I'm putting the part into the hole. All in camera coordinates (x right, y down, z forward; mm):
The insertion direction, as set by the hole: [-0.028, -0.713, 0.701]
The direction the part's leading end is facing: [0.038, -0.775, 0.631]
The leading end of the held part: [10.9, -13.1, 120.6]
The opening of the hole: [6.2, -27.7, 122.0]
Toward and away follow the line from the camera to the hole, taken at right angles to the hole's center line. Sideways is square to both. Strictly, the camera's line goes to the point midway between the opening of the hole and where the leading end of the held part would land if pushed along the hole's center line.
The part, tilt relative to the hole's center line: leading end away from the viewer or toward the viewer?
toward
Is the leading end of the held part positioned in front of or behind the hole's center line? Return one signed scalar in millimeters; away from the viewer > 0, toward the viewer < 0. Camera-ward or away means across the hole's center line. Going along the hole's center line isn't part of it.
9.8
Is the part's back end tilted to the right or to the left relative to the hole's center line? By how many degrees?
left, 5°
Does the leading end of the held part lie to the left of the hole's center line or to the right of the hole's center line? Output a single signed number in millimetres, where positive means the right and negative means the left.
2.8
